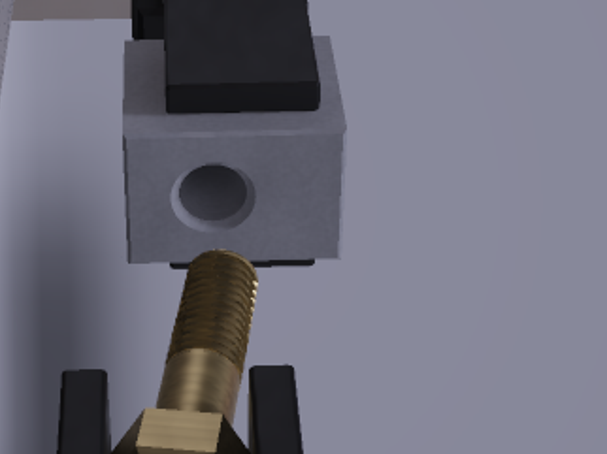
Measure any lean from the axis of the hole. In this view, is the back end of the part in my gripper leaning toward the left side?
Yes

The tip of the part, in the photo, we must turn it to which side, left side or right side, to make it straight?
left

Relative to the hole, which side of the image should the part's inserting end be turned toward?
Left

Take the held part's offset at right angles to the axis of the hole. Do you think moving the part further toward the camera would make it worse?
Yes

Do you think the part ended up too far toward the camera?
Yes
